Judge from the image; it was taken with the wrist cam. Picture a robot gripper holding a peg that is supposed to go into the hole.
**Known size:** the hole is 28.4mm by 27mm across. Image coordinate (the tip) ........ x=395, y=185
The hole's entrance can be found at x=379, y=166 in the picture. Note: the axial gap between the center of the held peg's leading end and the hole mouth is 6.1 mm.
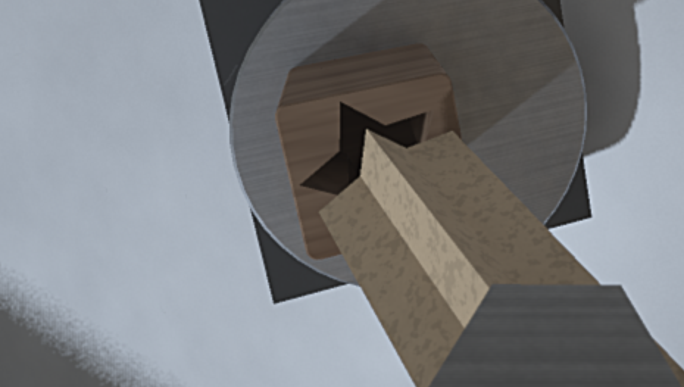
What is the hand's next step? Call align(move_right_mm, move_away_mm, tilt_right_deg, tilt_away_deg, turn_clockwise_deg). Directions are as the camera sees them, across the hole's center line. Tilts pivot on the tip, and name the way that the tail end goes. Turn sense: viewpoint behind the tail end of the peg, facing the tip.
align(-2.2, -2.3, -14, -16, -3)
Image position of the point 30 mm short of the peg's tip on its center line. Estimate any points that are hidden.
x=466, y=280
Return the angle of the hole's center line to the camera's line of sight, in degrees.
18°
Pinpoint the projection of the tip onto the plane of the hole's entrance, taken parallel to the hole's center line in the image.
x=393, y=175
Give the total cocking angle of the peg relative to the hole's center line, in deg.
21°
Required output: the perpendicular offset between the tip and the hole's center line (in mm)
3.2 mm
